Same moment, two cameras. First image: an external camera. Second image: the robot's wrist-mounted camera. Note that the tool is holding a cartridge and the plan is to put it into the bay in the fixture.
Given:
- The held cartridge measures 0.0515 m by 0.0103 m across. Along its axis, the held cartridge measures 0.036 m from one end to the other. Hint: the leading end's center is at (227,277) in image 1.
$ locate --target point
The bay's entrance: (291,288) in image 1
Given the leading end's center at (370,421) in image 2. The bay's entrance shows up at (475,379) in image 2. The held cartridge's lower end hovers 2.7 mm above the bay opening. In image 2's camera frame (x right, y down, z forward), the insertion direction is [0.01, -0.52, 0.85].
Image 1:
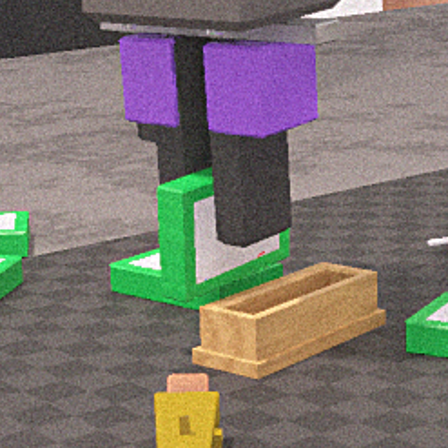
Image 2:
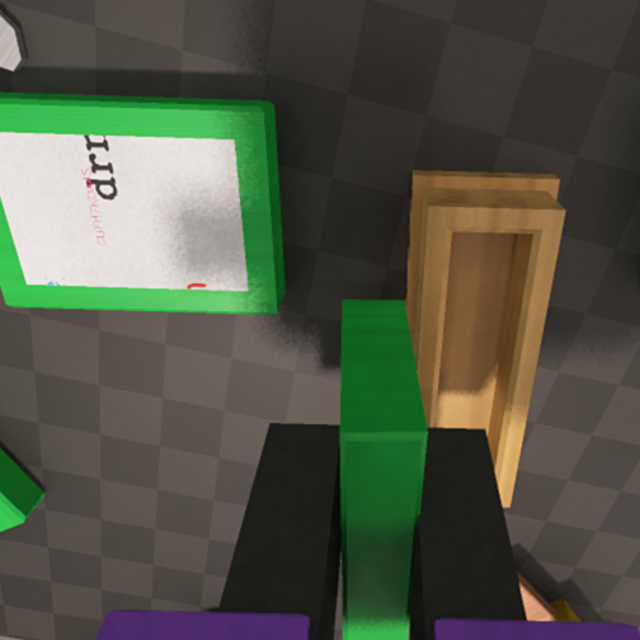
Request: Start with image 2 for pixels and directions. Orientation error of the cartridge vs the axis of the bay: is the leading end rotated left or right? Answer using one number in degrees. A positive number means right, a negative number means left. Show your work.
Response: Leading end at (370,421)
30 mm back along its center line: (376,544)
If it were straight, that would be at (365,535)
The difference has a component of 9.8 px right
At about 6.71 px/mm, that's 9.8 / 6.71 = 1.5 mm
Its rear end leans asin(1.5 / 30) = 3° that way, so its leading end points left
=> -3
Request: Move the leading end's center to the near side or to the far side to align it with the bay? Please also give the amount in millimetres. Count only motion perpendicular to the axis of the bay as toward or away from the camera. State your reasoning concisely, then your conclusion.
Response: Image 2: leading end at (370,421), bay at (475,379)
Image 1: leading end at (227,277), bay at (291,288)
Let g be the gap along the axis, d the offset away from image 2's camera, and s the offset to the right in image 2
s ≈ -20.4 mm
In image 2 it looks 3.0 mm out along the axis: 0.52 g + 0.84 d + 0.15 s = 3.0
In image 1 it looks 4.2 mm out along the axis: 0.96 g - 0.24 d - 0.14 s = 4.2
Solving: g = 2.8 mm, d = 5.5 mm
=> 5.5 mm to the near side
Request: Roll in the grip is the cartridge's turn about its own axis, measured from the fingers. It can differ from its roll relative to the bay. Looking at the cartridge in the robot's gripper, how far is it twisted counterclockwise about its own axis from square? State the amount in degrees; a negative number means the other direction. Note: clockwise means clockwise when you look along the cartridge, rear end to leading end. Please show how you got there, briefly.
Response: Across its leading end, its midline runs from (347,421) to (393,421)
Square in the fingers, that would run from (347,421) to (393,421)
So it's rolled about 0°
=> 0
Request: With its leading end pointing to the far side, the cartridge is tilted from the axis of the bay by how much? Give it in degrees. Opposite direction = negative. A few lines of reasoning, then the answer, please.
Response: Leading end at (370,421)
30 mm back along its center line: (376,544)
If it were straight, that would be at (365,535)
The difference has a component of 9.6 px to the far side
At about 4.91 px/mm, that's 9.6 / 4.91 = 2.0 mm
Its rear end leans asin(2.0 / 30) = 4° that way, so its leading end points to the near side
=> -4
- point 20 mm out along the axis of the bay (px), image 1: (289,227)
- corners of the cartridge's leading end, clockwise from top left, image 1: (164,296), (265,253), (286,258), (185,303)
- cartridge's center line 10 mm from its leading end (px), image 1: (226,247)
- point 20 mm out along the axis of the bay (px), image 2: (491,442)
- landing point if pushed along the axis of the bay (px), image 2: (370,413)
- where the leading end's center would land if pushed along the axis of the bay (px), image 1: (227,285)
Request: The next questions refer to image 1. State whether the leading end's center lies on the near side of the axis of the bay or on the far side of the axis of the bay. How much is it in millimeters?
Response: 5.9 mm to the far side
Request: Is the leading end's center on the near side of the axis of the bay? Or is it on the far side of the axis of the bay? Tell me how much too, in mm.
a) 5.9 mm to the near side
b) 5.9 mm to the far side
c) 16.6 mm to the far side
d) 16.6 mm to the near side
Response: b
